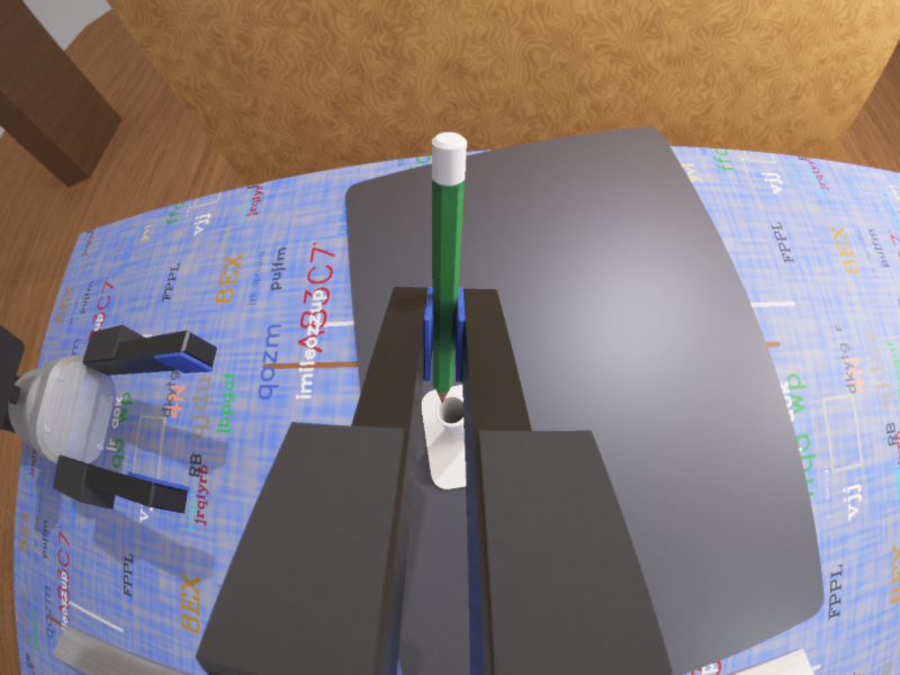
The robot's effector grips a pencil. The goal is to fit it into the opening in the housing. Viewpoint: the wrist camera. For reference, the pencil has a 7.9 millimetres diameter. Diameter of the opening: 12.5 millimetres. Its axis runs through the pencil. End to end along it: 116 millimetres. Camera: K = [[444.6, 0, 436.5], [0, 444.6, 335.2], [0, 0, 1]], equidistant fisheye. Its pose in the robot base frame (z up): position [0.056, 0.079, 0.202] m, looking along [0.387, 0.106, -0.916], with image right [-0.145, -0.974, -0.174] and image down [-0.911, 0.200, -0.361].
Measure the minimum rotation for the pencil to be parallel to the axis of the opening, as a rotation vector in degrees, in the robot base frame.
[-12, -16, 0]

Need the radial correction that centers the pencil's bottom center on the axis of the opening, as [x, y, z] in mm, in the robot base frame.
[-0.9, -1.8, 0.0]

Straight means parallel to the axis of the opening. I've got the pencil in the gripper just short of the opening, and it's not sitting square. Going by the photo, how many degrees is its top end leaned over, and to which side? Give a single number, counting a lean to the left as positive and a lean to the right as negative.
-10°

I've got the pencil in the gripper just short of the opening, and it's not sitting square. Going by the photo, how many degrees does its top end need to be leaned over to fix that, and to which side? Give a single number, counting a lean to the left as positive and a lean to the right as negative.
10°

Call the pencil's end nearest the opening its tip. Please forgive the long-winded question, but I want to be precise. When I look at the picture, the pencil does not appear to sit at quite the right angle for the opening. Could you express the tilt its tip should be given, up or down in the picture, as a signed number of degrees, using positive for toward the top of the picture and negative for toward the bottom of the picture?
+17°

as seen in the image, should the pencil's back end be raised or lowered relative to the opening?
it should be lowered.

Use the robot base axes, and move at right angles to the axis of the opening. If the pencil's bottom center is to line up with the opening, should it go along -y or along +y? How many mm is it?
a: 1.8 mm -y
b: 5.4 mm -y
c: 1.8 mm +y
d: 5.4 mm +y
a
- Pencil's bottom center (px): [442, 402]
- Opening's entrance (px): [451, 410]
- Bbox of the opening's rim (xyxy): [437, 396, 465, 423]
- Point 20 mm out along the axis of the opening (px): [444, 400]
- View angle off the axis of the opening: 14°
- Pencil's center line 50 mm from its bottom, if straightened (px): [416, 366]
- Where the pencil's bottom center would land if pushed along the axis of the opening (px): [447, 409]
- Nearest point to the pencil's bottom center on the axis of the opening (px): [446, 403]
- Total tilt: 20°
